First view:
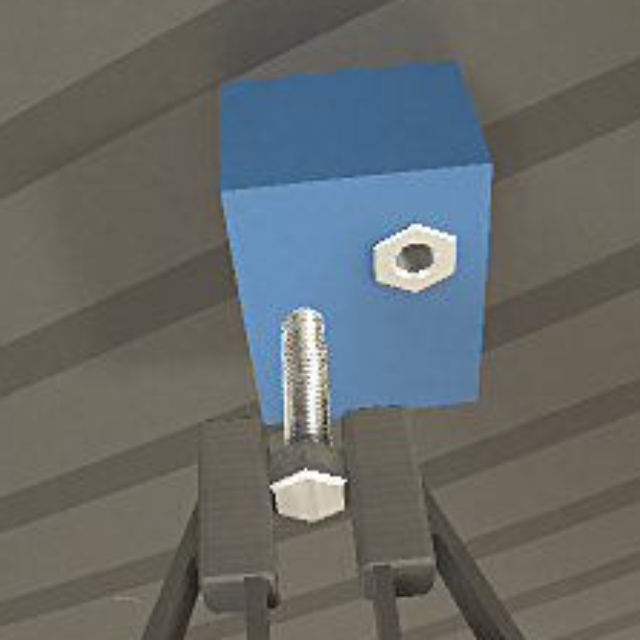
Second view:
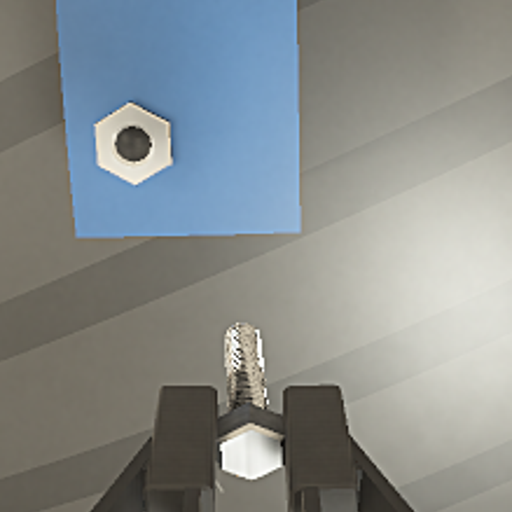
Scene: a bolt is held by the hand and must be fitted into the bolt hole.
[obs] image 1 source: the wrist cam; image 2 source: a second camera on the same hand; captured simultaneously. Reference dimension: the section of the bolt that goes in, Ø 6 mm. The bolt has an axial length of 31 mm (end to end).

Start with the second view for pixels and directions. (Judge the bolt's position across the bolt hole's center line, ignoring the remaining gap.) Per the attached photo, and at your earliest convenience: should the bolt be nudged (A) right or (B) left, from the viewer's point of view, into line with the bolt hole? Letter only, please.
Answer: B
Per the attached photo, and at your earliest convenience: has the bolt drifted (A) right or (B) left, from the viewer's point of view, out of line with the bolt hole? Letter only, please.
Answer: A
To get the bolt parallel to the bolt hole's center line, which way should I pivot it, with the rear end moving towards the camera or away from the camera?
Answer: Towards
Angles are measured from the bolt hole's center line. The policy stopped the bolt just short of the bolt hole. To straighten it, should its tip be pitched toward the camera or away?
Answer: Its tip should be pitched away from the camera.
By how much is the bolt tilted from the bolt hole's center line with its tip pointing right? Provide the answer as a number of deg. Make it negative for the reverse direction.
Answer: -3
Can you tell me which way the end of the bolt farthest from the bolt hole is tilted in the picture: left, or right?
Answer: Right
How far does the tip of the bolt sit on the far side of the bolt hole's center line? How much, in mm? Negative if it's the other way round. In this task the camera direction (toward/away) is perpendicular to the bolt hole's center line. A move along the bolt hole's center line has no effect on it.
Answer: +19
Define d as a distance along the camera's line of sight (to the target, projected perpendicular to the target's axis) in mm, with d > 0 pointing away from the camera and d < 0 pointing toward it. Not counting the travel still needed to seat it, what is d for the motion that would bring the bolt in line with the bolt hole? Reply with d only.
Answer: -19
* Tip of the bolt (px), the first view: (302,322)
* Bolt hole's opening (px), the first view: (415,261)
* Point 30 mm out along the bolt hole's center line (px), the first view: (442,387)
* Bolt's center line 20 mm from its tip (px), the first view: (307,431)
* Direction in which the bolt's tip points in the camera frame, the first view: [-0.05, -0.65, 0.76]
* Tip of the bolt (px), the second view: (242,336)
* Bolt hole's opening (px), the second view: (132,145)
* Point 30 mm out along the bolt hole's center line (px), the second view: (109,197)
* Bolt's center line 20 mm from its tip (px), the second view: (247,408)
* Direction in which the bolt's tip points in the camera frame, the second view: [-0.04, -0.29, 0.96]
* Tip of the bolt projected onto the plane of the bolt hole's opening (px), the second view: (242,254)
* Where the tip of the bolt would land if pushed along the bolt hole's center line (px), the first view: (288,170)
